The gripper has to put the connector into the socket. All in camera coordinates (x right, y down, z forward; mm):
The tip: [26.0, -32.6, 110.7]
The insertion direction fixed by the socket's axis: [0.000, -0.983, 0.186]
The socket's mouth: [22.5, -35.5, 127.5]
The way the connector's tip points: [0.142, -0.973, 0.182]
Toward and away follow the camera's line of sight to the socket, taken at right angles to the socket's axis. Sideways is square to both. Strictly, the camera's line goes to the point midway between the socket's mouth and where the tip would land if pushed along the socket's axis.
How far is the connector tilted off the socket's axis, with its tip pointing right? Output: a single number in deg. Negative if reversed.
+8

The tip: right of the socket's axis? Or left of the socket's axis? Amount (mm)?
6.8 mm right

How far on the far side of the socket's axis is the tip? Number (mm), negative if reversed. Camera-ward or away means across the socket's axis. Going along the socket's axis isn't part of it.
-14.9
